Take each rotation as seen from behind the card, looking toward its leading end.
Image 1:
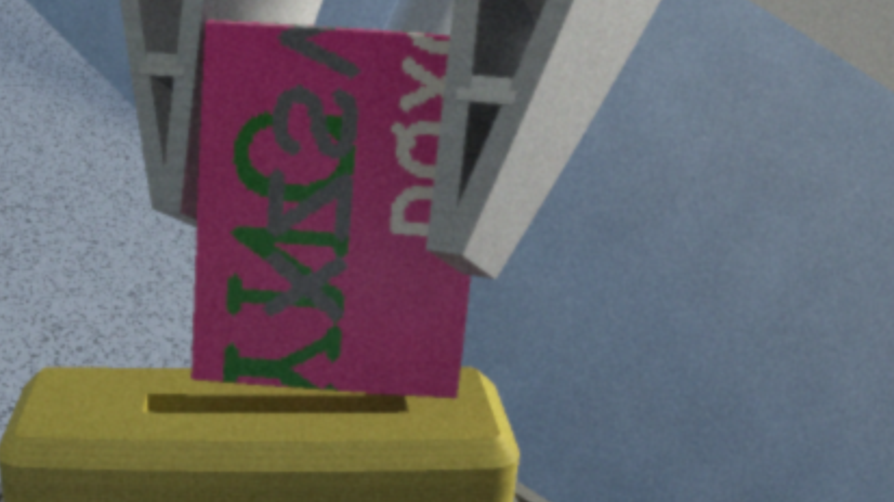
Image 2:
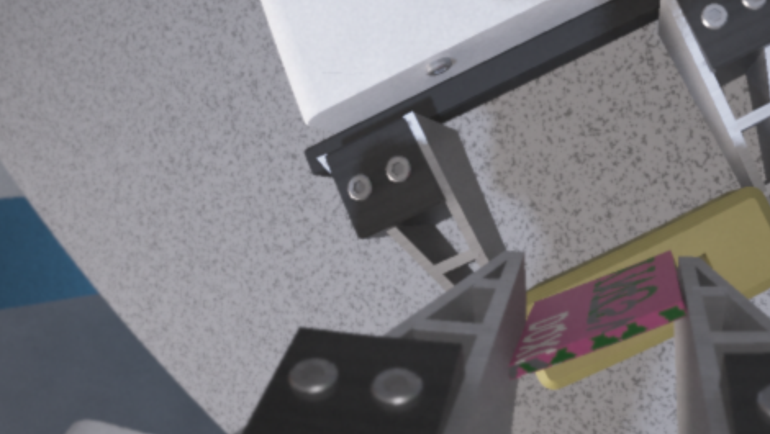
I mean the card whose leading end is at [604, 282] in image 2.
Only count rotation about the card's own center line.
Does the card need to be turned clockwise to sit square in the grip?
yes
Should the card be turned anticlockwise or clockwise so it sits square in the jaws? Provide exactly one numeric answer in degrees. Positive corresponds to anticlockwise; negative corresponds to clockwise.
-24
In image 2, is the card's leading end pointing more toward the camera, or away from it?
away
